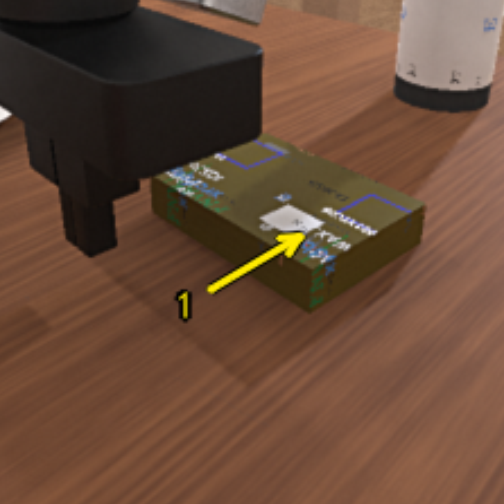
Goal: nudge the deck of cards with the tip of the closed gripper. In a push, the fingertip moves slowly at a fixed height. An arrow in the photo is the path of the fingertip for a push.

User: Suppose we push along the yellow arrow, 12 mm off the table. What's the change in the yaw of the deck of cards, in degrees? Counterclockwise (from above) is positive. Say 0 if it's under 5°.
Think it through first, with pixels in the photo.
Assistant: The push goes from (211, 289) to (299, 236).
In the photo, it goes mostly right.
The center of mass is at (283, 208). Projected to the push's height, it's at (284, 202).
The push's line passes below the center of mass.
Pushing right, below the center of mass, turns it counterclockwise.
Answer: 13
